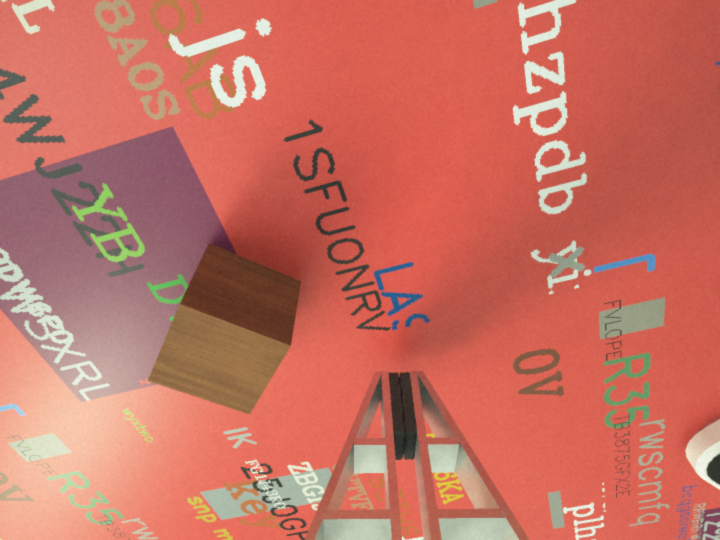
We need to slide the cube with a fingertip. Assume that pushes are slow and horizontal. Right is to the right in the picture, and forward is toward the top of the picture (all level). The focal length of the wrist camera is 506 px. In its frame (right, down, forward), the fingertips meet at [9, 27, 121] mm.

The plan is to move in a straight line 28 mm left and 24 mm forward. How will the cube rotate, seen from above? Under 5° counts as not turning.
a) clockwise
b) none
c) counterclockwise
c

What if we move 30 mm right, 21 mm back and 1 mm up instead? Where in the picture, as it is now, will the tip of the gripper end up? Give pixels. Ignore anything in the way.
[512, 443]

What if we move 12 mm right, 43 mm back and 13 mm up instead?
[438, 537]
